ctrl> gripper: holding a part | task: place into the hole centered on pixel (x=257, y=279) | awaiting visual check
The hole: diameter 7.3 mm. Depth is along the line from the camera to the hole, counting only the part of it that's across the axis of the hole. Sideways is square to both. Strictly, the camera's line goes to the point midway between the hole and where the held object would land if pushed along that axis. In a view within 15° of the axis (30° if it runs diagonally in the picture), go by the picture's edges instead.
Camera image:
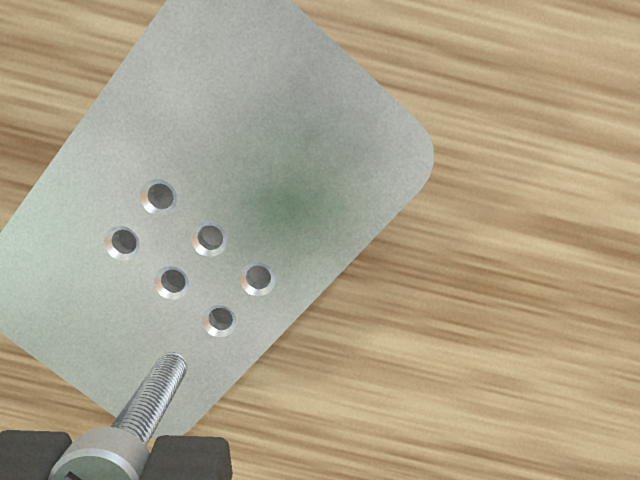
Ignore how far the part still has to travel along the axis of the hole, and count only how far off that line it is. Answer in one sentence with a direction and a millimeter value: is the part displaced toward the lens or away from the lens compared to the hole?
It is displaced 4 mm away from the lens.
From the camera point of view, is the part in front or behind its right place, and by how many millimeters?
Behind, 4 mm
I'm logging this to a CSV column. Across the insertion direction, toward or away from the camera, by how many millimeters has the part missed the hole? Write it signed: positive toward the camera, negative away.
-4
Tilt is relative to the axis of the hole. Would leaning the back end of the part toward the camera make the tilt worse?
Yes
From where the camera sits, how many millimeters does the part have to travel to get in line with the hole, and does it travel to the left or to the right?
7 mm, to the right
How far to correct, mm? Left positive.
-7 mm
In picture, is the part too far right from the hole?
No
